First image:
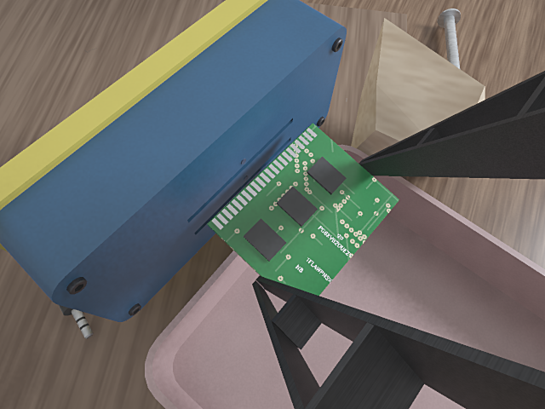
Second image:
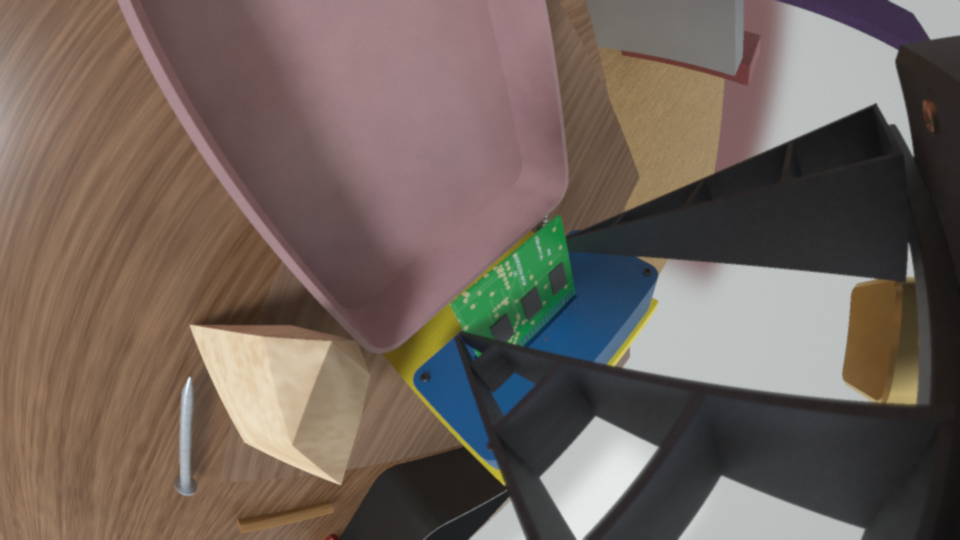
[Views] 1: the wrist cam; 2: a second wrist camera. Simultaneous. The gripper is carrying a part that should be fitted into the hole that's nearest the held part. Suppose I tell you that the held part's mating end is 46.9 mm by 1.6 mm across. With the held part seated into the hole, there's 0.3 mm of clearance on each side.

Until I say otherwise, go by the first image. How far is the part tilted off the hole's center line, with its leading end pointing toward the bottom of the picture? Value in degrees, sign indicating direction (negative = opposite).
-5
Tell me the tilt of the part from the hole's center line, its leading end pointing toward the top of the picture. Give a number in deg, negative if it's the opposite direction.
+5
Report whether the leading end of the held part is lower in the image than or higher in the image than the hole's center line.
Higher
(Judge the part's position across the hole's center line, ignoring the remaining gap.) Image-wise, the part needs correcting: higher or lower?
Lower
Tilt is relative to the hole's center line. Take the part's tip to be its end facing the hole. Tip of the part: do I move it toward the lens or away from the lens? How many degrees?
Away from the lens, 9°
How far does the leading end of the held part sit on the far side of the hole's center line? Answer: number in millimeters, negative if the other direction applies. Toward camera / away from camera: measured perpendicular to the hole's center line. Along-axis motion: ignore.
0.0
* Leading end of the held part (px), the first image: [262, 170]
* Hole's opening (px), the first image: [243, 167]
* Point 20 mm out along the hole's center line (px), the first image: [293, 206]
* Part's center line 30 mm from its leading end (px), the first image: [336, 238]
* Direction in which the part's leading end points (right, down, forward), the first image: [-0.73, -0.68, 0.10]
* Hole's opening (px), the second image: [538, 333]
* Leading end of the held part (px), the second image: [534, 332]
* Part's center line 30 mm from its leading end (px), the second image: [515, 272]
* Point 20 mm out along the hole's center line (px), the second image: [534, 303]
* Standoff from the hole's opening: 5.6 mm
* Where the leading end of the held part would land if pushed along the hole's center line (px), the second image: [535, 339]
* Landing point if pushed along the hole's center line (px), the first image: [249, 160]
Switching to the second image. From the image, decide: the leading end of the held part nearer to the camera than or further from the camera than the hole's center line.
Nearer
